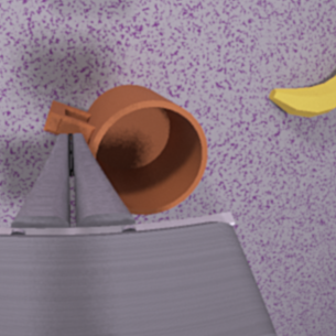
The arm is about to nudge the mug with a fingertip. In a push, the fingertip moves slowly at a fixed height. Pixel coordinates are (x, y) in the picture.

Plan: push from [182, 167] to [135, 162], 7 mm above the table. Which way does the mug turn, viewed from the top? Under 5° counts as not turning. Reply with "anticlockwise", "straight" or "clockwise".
clockwise
